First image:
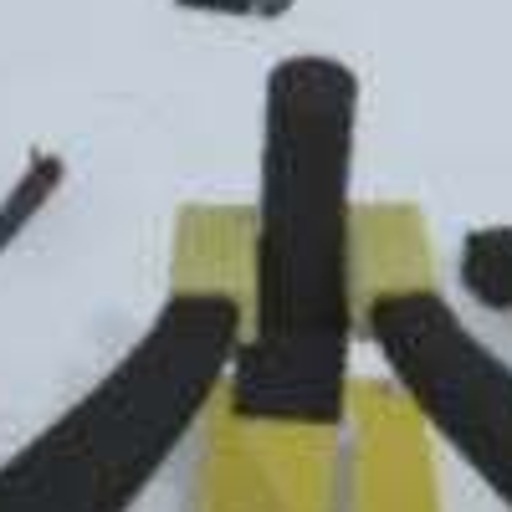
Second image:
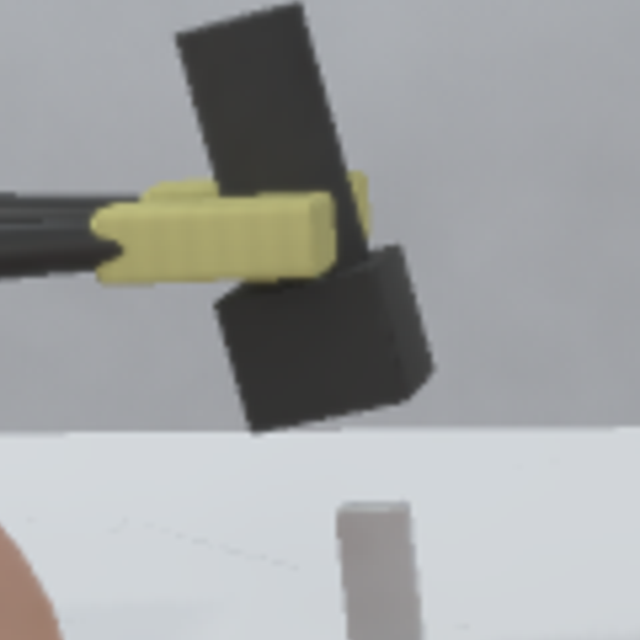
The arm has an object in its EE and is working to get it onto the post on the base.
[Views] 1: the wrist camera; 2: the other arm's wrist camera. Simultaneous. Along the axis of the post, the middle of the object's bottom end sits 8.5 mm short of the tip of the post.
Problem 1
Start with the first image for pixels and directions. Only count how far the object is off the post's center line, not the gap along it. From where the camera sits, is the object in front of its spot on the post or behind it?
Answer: in front

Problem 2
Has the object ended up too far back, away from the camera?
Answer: No

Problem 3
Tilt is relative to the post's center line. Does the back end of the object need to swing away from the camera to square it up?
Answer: Yes

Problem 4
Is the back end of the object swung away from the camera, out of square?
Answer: No

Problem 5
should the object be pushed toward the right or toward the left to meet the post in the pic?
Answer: toward the right

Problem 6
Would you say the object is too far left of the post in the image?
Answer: Yes

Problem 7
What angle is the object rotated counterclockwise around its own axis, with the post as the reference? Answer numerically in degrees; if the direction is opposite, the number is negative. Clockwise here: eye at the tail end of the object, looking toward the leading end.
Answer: -3

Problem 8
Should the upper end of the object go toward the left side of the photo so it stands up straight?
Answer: Yes

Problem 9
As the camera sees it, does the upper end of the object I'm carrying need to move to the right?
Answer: No
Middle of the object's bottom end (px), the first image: (289, 377)
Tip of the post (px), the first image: (344, 424)
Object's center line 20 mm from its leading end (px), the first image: (300, 236)
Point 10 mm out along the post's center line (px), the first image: (346, 353)
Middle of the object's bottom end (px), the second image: (344, 403)
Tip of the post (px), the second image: (372, 502)
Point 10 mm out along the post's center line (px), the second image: (361, 400)
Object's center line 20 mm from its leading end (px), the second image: (289, 207)
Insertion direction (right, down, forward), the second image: [0.10, 0.99, 0.14]
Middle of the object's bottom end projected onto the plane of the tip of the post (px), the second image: (353, 488)
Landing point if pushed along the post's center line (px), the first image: (288, 438)
